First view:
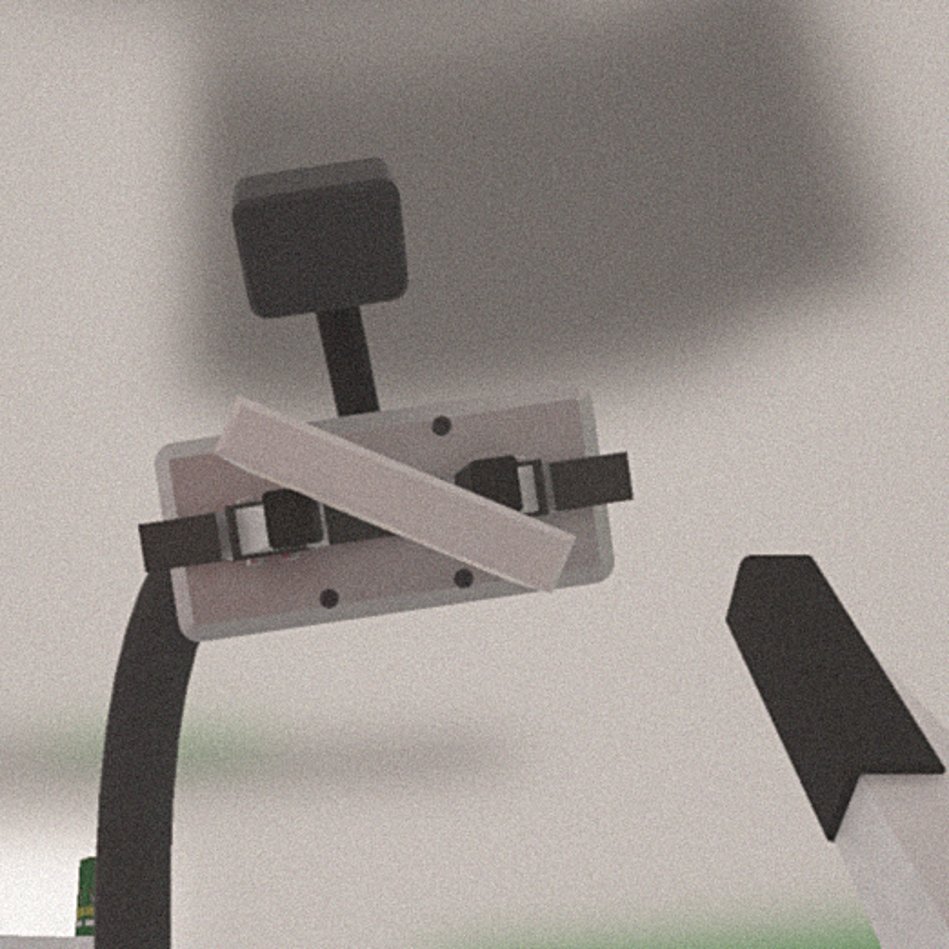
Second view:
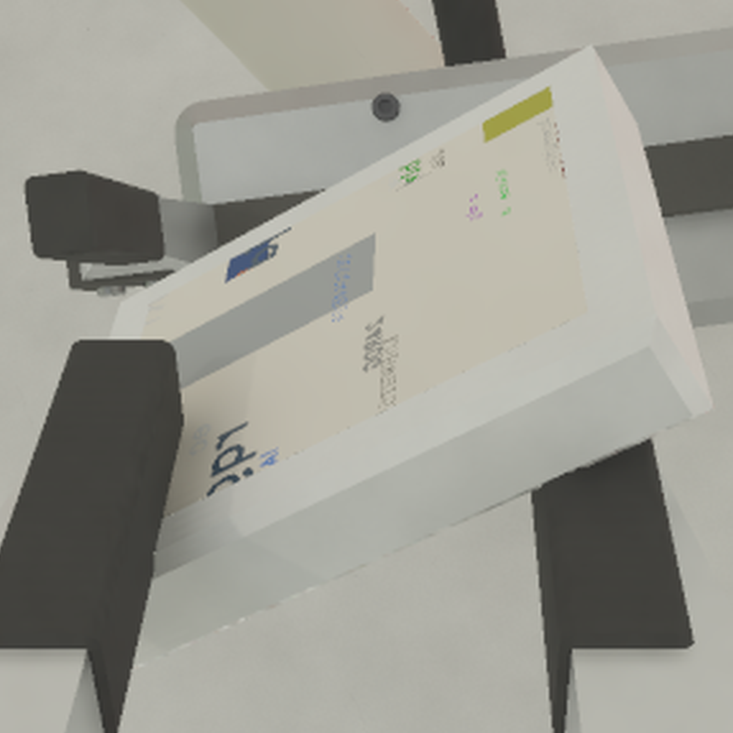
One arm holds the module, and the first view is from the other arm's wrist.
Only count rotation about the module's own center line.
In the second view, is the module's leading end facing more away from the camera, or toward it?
away
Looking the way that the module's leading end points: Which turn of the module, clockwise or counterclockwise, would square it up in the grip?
clockwise
